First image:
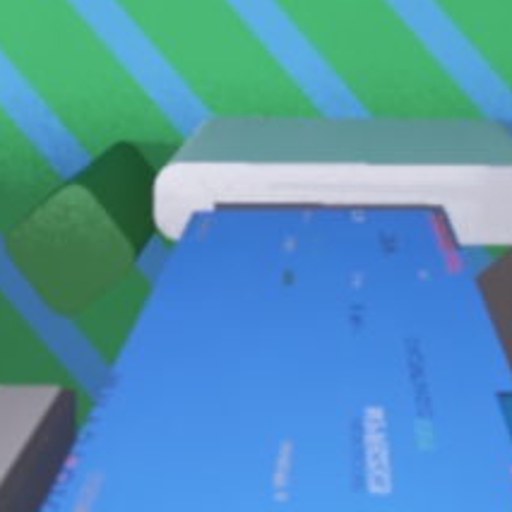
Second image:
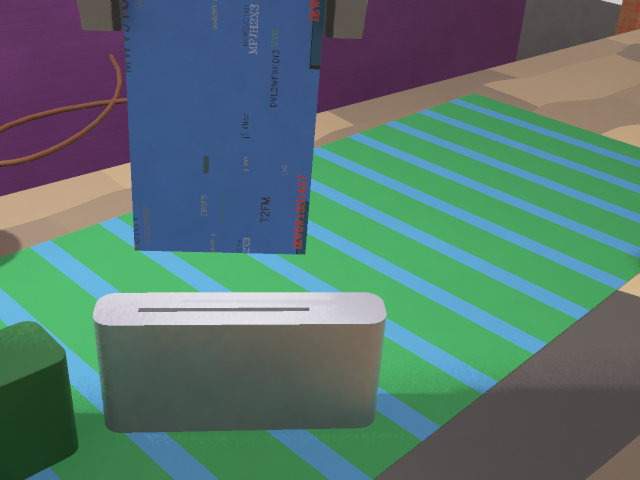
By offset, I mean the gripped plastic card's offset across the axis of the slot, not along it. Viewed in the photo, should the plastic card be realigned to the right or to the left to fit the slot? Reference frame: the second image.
Right
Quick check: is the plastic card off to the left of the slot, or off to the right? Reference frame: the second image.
It's off to the left.
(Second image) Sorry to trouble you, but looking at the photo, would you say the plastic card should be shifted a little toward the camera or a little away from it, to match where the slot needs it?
toward
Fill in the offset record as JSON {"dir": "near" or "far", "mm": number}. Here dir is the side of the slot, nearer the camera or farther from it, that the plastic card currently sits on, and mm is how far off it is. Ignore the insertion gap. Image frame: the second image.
{"dir": "far", "mm": 5.8}
